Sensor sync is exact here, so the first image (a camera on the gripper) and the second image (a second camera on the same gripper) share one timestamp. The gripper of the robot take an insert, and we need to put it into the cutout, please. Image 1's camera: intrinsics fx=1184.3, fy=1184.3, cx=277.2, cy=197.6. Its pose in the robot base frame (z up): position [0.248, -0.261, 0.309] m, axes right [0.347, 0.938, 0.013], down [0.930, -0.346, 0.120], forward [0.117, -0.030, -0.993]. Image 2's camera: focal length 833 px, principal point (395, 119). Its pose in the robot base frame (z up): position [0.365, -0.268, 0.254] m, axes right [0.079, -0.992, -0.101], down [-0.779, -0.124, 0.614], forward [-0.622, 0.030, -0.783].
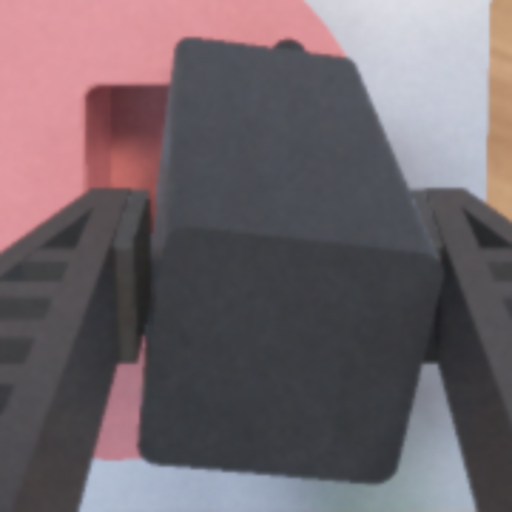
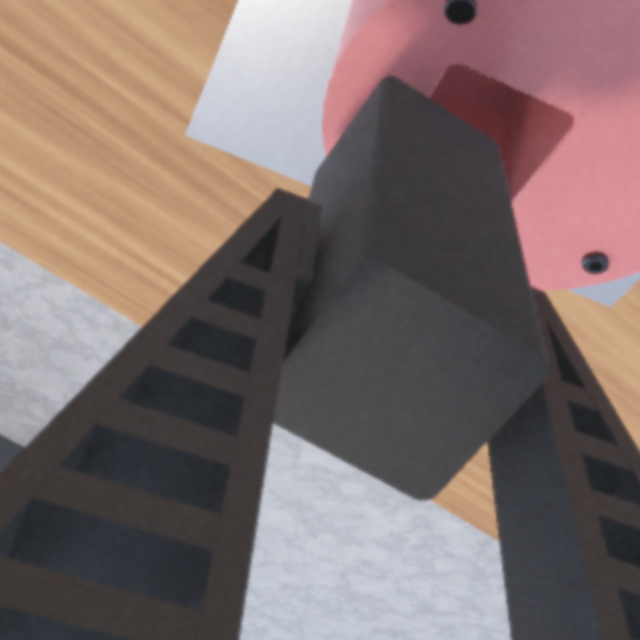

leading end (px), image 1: (255, 133)
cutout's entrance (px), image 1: (173, 173)
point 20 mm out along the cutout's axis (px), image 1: (163, 188)
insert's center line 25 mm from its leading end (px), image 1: (264, 200)
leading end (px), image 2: (406, 163)
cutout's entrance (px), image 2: (482, 139)
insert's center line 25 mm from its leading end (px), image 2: (404, 226)
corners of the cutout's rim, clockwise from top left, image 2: (452, 61), (579, 119), (508, 207), (391, 158)
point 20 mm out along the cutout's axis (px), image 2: (480, 209)
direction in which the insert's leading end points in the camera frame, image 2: [0.02, -0.37, 0.93]
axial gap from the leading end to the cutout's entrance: 7.8 mm
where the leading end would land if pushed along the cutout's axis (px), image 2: (409, 137)
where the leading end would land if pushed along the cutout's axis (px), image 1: (255, 130)

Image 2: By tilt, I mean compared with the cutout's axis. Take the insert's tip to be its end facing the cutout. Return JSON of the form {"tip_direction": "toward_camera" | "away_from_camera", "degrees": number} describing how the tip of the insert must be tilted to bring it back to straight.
{"tip_direction": "toward_camera", "degrees": 16}

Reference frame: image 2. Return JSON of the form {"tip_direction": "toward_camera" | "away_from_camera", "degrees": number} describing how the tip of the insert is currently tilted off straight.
{"tip_direction": "away_from_camera", "degrees": 16}

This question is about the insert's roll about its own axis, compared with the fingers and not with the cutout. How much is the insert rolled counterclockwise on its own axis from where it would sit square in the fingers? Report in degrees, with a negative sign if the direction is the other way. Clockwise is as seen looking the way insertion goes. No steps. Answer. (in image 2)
-9

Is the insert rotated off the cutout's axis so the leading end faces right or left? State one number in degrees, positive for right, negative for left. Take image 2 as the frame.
-4

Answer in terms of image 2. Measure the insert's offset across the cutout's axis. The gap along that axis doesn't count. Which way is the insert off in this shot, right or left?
It's off to the left.

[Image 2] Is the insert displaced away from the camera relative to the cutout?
Yes

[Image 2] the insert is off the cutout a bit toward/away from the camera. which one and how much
away, 1.1 mm

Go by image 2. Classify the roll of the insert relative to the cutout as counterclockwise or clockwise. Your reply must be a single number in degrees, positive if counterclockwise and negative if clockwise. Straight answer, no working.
-8

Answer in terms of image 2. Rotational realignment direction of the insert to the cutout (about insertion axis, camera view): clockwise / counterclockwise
counterclockwise

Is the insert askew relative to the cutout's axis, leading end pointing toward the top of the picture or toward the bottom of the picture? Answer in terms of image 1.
up

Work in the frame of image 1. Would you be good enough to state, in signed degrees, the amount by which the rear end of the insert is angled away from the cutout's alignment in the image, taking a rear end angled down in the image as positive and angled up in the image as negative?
+17°
